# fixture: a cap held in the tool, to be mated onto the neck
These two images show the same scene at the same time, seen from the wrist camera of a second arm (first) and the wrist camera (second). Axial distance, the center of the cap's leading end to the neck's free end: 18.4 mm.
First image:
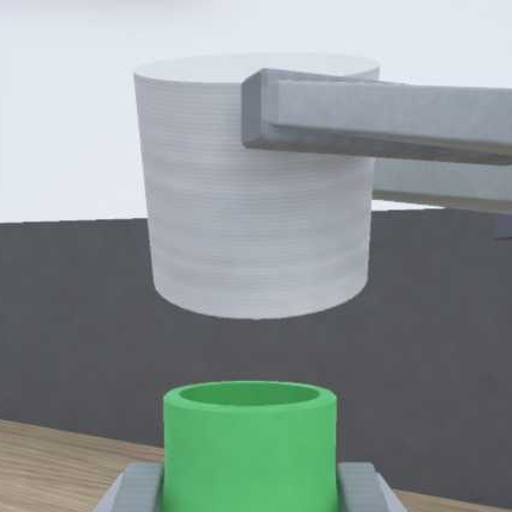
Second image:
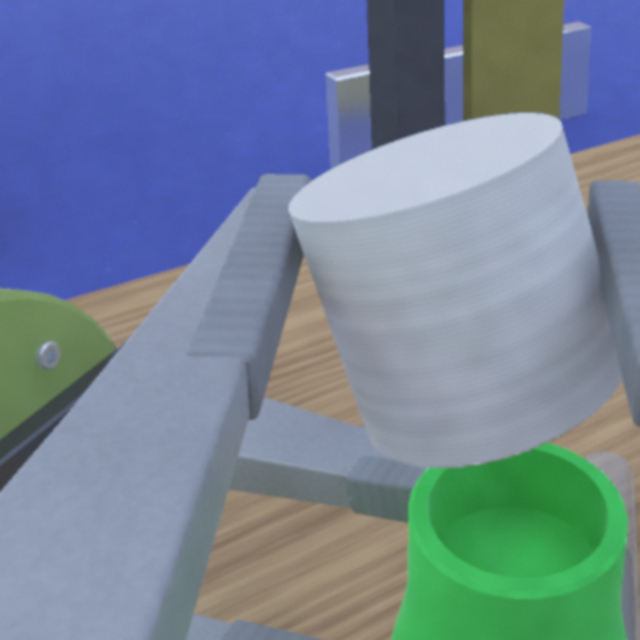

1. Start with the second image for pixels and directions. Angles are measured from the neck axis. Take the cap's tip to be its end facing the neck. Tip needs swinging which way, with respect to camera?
Away from the camera.
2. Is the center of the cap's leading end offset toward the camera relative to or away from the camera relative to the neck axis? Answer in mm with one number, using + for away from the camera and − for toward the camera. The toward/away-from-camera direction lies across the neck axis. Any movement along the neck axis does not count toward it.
-1
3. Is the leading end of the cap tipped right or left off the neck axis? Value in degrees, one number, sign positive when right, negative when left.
+18
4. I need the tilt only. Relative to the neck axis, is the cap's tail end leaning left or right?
Left
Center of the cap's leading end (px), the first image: (260, 277)
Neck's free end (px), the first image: (250, 393)
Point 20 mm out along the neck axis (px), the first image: (250, 266)
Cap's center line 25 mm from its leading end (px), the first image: (256, 99)
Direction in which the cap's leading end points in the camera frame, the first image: [0.03, 0.85, 0.53]
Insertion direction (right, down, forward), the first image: [0.00, 0.98, 0.21]
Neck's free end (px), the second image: (517, 507)
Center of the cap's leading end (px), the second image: (496, 388)
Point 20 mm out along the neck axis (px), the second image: (524, 376)
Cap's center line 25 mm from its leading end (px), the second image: (435, 195)
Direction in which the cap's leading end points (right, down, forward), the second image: [0.29, 0.93, 0.22]
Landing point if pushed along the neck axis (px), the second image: (491, 508)
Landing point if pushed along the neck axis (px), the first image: (260, 396)
